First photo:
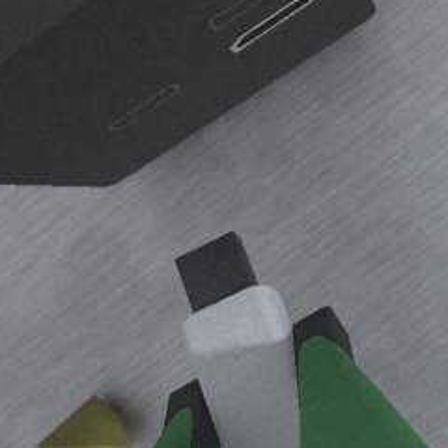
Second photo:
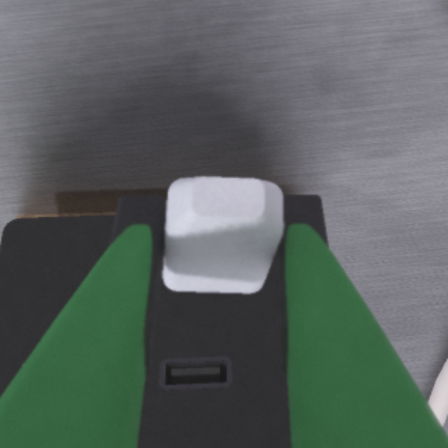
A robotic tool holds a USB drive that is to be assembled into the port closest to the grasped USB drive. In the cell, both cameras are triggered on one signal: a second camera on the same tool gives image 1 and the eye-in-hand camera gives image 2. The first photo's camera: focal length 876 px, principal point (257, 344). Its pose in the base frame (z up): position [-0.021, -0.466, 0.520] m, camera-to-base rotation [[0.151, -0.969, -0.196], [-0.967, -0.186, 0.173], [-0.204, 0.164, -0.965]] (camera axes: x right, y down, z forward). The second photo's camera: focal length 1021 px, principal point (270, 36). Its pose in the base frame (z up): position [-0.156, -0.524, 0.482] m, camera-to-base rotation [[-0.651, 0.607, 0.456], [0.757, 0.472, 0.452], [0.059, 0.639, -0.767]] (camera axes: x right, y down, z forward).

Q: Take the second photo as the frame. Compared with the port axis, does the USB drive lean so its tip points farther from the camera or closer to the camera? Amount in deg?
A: Farther, 21.4°
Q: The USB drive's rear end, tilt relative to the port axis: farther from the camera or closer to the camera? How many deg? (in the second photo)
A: Closer, 21.4°
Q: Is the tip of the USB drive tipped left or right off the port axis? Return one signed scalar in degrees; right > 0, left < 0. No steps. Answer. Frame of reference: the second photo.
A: -3.5
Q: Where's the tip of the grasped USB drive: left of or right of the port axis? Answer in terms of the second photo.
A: Right
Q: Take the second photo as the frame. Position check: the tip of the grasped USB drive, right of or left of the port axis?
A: Right
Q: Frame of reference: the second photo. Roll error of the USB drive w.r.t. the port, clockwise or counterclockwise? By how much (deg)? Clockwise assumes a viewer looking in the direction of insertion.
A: Clockwise, 2.0°
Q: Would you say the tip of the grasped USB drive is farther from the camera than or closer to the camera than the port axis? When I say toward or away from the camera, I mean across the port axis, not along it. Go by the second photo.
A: Farther
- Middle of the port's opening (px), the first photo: (144, 107)
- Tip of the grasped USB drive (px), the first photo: (207, 248)
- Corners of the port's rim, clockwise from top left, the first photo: (111, 125), (169, 86), (177, 89), (121, 127)
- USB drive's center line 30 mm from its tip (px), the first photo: (263, 401)
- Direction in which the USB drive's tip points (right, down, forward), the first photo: [-0.33, -0.90, 0.29]
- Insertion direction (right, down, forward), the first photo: [-0.50, -0.86, -0.04]
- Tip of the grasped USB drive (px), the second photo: (210, 283)
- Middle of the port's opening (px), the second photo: (195, 372)
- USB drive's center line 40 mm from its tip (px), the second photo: (225, 210)
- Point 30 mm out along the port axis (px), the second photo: (191, 280)
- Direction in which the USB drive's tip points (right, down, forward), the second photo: [-0.11, 0.49, 0.87]
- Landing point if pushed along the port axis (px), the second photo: (212, 364)
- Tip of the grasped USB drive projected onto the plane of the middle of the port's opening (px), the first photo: (132, 118)
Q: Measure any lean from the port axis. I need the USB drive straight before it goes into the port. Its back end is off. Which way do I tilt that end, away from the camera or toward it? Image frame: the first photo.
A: Away from the camera.
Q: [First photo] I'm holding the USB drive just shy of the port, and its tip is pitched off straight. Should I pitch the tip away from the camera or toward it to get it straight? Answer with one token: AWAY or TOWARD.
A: TOWARD
